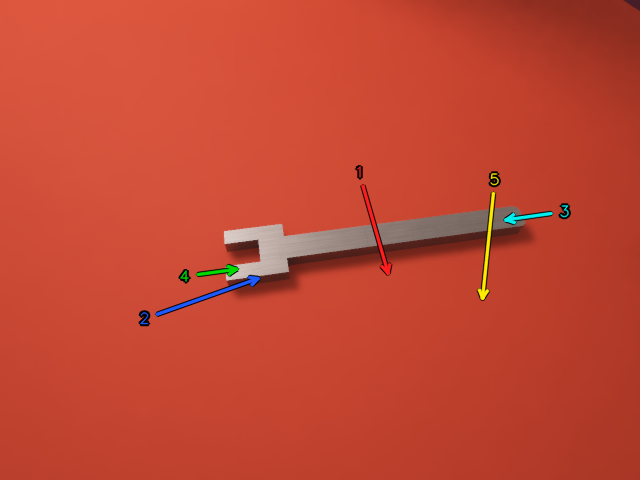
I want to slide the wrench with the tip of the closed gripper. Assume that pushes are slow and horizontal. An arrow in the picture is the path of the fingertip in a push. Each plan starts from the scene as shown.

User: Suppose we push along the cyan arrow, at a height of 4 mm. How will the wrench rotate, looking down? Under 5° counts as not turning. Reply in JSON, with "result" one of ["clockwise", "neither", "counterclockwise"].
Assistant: {"result": "neither"}

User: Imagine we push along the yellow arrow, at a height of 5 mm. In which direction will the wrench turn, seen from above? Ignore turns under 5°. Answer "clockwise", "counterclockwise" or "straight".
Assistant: clockwise

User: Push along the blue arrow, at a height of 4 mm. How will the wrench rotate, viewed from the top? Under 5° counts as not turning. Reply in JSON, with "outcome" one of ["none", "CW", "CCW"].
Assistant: {"outcome": "none"}

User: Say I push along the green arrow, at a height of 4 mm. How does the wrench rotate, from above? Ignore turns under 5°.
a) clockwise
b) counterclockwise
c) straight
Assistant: c
